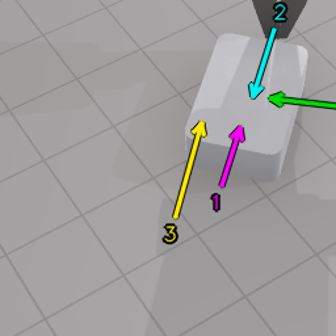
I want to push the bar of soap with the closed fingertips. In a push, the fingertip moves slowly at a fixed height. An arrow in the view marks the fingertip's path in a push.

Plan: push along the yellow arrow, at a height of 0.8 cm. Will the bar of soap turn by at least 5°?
Yes
